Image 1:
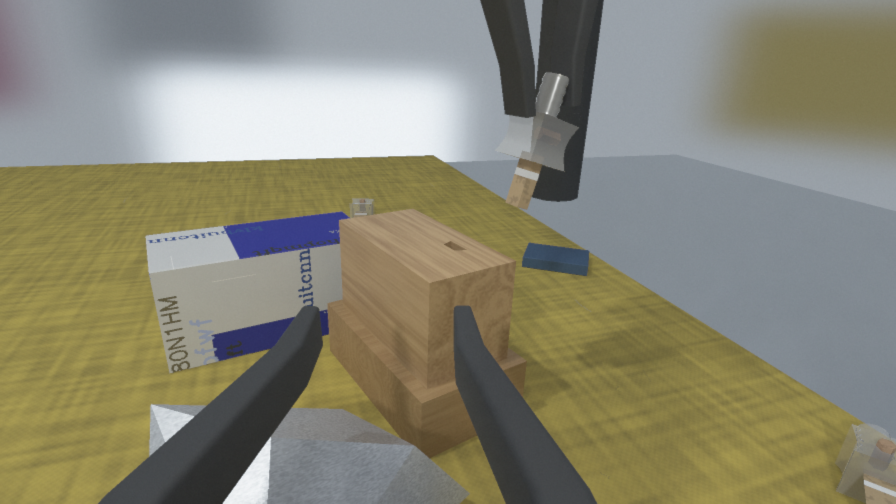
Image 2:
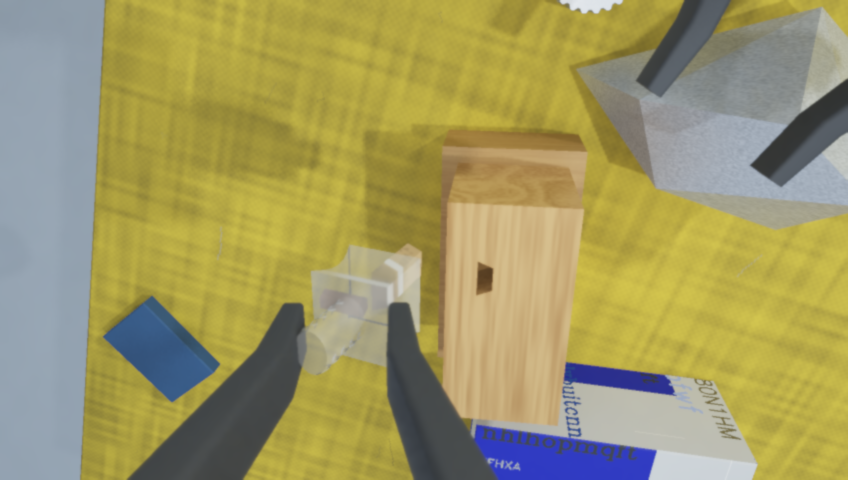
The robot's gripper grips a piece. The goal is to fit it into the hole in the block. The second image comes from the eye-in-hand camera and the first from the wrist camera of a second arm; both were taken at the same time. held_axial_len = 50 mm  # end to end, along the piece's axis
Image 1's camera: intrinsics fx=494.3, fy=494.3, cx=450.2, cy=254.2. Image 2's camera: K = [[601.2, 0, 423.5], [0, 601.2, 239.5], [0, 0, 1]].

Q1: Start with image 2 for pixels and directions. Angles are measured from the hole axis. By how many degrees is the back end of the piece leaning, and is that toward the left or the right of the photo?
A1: 17.0°, toward the left.

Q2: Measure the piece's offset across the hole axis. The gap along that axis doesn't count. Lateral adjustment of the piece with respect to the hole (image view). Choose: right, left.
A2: Right

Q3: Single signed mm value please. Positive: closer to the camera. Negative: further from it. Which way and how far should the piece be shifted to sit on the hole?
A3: -10

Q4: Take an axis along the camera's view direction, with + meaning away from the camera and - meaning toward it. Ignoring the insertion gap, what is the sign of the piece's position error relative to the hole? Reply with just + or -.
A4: -
